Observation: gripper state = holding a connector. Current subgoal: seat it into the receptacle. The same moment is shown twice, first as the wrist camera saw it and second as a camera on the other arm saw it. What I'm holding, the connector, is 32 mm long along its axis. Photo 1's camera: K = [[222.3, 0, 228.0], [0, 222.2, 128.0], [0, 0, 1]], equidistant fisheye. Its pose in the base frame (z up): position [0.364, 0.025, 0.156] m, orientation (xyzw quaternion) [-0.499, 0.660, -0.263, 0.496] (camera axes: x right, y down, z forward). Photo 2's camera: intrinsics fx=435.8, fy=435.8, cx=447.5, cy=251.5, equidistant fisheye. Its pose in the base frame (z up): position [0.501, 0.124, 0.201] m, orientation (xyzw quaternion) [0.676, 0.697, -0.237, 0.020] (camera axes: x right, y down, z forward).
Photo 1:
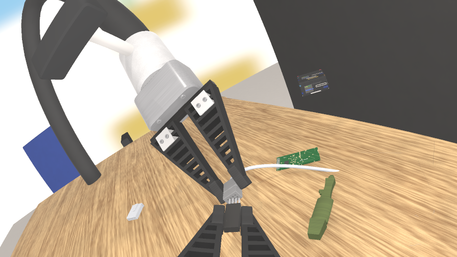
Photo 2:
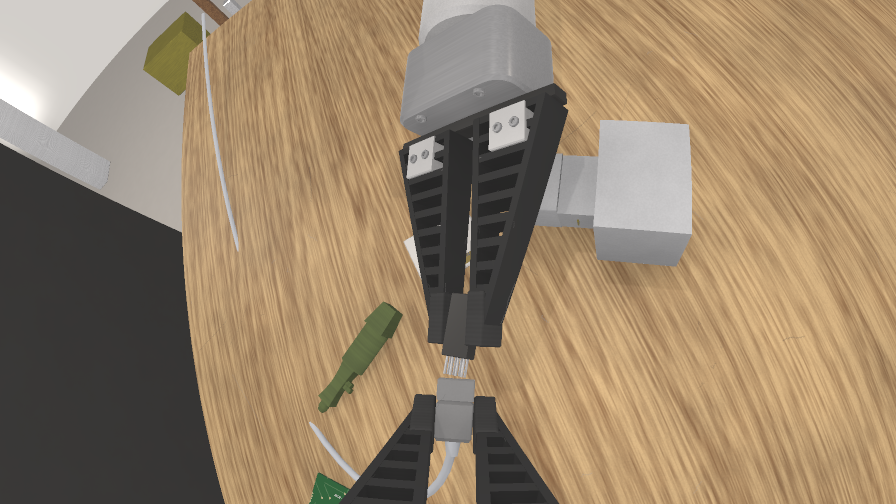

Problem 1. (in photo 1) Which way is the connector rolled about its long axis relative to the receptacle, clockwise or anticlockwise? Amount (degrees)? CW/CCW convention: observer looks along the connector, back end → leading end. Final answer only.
29 deg clockwise
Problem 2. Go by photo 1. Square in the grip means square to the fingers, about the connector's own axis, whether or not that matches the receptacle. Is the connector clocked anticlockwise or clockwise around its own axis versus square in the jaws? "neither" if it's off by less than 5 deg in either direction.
Anticlockwise
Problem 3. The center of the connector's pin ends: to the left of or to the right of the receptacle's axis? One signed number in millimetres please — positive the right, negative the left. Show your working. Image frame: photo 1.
Leading end at [234, 199], receptacle at [232, 198]
Gap along the axis ≈ 1.2 mm
Pushed straight in, it lands at [234, 198]
Its miss has a component of 2.1 px to the right
Scale that way ≈ 1.25 px/mm
Offset = 2.1 / 1.25 = 1.7 mm
=> +1.7
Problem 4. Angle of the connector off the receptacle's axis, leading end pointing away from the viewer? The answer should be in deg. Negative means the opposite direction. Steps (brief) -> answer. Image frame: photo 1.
If it were straight, the connector would be seen about 39° from end-on
It's seen about 43° from end-on
Its back end leans 43 - 39 = 4° away from the viewer, so its leading end points toward the viewer
=> -4
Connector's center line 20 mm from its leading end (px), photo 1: [232, 217]
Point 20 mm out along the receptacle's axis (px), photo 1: [232, 215]
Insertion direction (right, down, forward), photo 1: [0.01, -0.35, 0.94]
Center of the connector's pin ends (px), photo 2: [454, 375]
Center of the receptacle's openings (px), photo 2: [456, 378]
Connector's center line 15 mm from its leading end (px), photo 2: [461, 337]
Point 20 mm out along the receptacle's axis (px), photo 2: [460, 326]
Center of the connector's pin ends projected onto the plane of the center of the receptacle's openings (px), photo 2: [454, 378]
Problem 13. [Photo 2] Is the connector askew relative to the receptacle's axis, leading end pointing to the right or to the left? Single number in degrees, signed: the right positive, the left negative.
-6
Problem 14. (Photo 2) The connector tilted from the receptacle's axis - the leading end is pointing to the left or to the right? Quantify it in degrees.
6 deg left
